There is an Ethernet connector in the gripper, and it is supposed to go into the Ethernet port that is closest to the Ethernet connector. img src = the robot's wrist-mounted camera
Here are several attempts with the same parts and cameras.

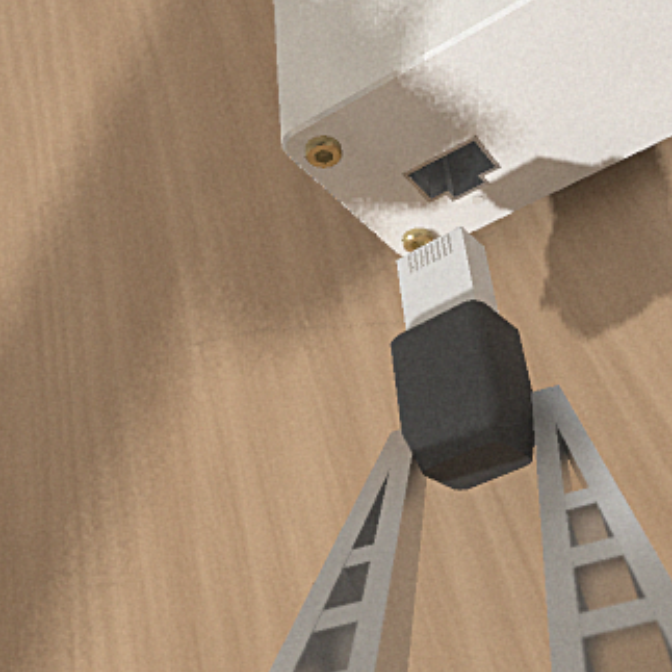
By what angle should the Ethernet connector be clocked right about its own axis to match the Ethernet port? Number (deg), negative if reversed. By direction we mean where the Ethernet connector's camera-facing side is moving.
+3
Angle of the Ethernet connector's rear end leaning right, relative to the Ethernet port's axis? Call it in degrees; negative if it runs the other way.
0
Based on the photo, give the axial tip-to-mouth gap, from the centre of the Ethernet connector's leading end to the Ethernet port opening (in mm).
17.3 mm

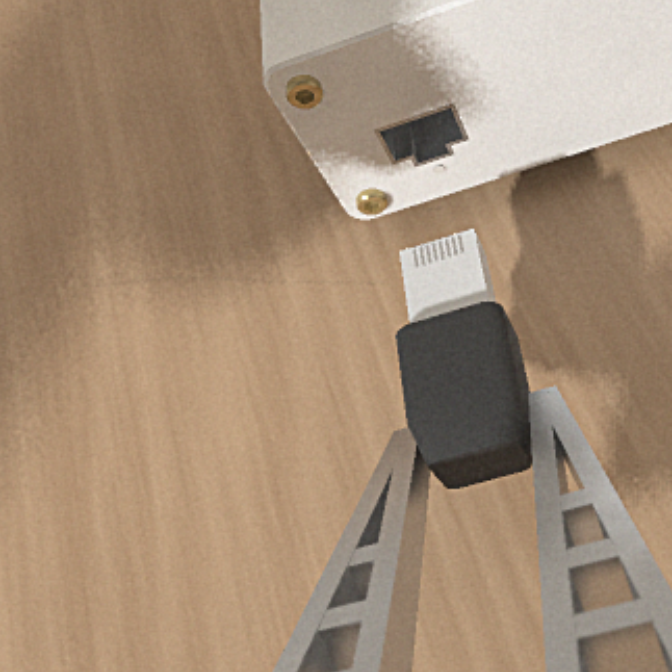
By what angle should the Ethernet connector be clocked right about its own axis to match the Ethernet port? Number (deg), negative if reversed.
0
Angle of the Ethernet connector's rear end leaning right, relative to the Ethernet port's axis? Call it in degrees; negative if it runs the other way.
0
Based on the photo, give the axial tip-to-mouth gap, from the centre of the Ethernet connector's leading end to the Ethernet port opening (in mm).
24.9 mm

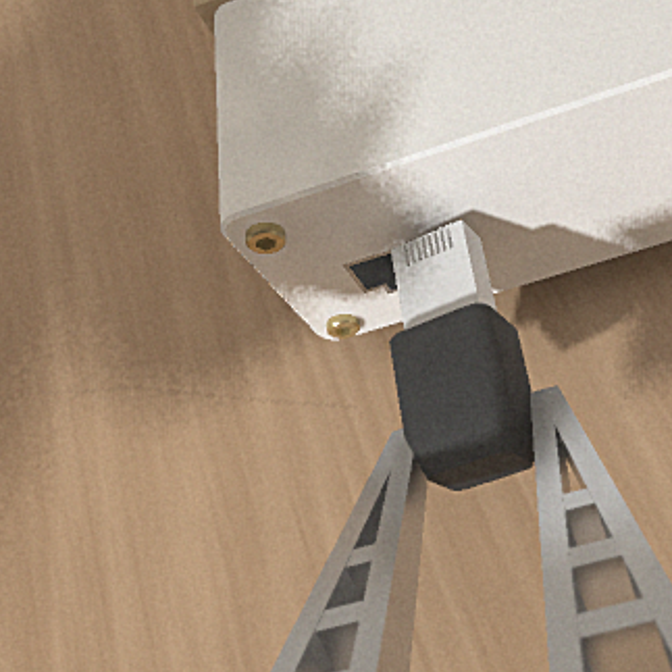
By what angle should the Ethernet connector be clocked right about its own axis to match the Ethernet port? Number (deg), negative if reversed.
+10
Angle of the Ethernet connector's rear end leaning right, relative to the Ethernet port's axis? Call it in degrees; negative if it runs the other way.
+1
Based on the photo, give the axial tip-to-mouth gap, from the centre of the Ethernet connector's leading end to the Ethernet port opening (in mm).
2.2 mm

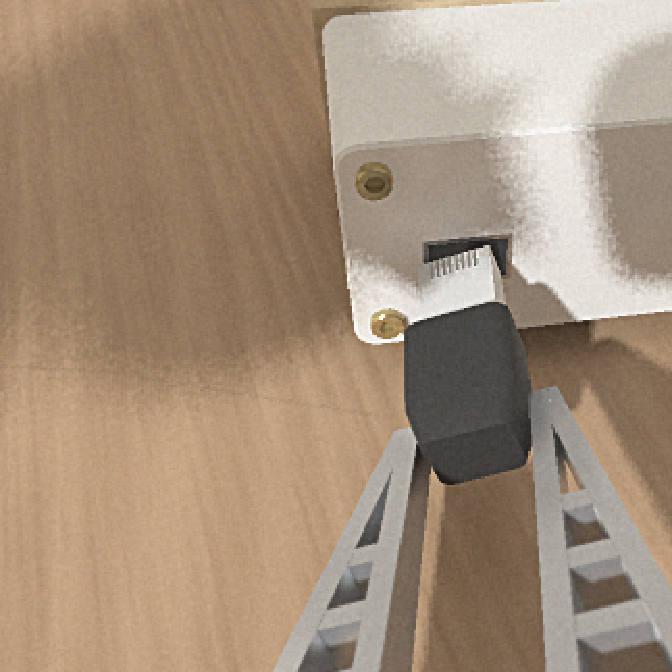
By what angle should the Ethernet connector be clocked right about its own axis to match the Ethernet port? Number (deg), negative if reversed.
+18
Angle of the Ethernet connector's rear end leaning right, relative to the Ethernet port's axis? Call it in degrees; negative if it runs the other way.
-6
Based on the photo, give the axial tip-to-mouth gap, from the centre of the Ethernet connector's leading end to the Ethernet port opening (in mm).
1.5 mm

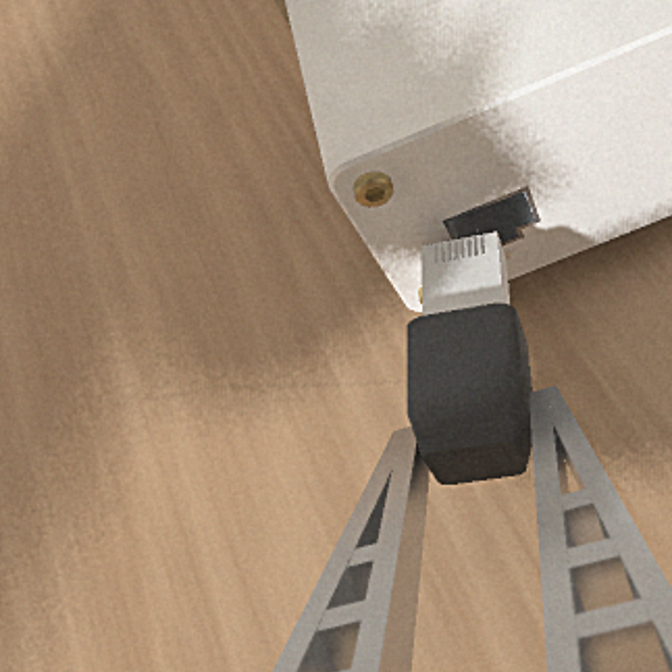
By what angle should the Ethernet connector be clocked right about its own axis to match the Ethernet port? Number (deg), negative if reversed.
-3
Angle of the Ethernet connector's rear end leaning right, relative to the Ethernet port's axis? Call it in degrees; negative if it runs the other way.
-12
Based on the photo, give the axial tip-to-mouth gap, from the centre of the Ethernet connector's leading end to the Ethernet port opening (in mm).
3.7 mm

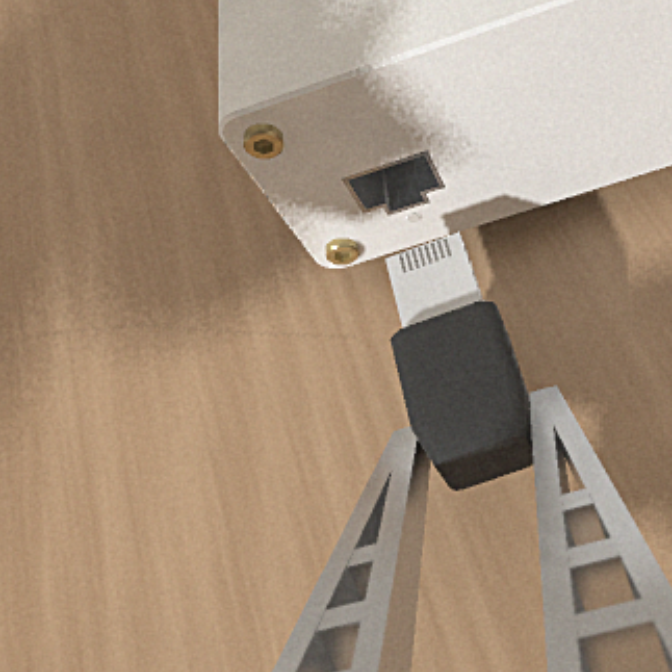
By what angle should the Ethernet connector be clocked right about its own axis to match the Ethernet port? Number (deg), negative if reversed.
-3
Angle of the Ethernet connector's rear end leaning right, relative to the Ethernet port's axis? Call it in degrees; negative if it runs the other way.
+5
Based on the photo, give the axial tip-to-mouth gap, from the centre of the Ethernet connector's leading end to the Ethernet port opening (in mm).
11.9 mm

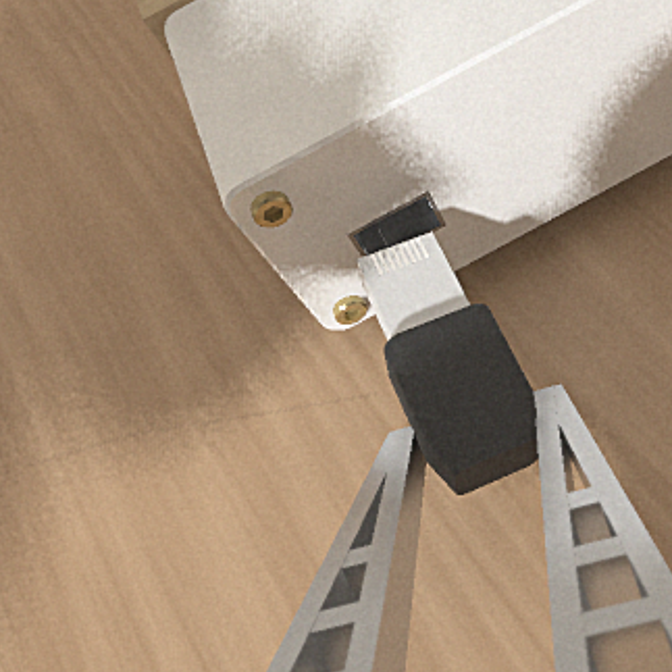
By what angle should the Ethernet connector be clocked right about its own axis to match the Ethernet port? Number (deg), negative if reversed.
-14
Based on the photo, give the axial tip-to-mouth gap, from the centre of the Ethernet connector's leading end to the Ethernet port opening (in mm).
6.8 mm

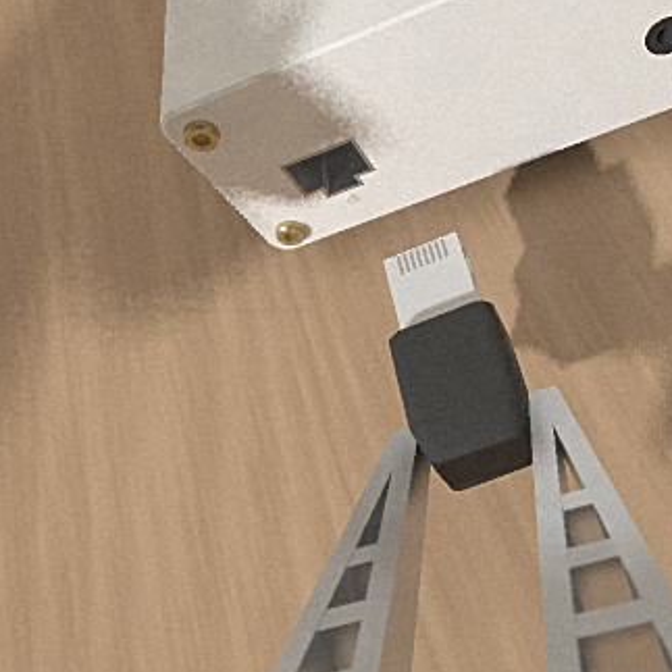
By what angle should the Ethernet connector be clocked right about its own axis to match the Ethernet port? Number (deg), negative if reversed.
-4
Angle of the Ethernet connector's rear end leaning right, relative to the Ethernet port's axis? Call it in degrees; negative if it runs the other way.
+5
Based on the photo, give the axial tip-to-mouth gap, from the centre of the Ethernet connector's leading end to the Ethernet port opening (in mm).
25.5 mm
